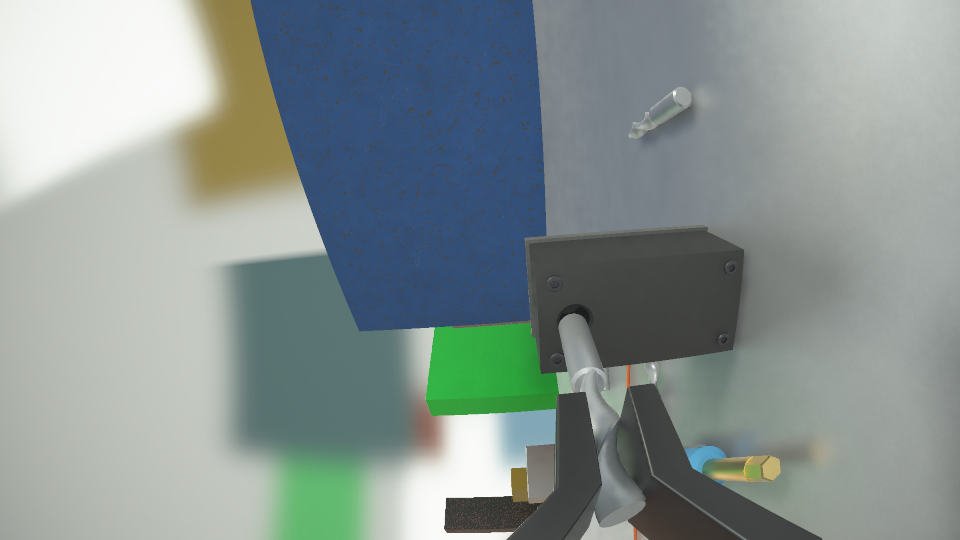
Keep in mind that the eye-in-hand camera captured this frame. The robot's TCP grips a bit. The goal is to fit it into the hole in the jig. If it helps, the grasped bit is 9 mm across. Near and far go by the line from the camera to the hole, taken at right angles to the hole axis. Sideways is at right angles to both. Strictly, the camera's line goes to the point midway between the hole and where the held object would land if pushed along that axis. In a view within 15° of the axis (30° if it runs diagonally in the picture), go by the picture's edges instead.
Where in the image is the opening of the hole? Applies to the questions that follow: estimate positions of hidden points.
(575, 321)
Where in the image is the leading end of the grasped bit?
(572, 325)
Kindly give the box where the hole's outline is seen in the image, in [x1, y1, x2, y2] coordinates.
[560, 307, 590, 335]
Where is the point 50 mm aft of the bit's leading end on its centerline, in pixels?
(601, 431)
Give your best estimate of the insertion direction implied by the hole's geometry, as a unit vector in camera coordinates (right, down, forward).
[0.05, -0.29, 0.96]
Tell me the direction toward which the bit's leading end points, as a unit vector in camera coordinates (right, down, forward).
[0.07, -0.32, 0.95]
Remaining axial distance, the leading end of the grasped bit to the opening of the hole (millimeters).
2 mm
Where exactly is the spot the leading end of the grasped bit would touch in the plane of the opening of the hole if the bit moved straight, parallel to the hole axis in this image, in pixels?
(571, 322)
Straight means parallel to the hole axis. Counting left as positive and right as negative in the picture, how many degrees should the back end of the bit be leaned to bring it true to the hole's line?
-2°
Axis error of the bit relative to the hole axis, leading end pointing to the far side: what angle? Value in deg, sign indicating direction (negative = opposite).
-1
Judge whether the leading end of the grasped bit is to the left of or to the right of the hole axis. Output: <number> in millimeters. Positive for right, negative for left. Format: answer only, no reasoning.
-1
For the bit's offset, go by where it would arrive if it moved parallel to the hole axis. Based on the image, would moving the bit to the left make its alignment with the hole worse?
Yes
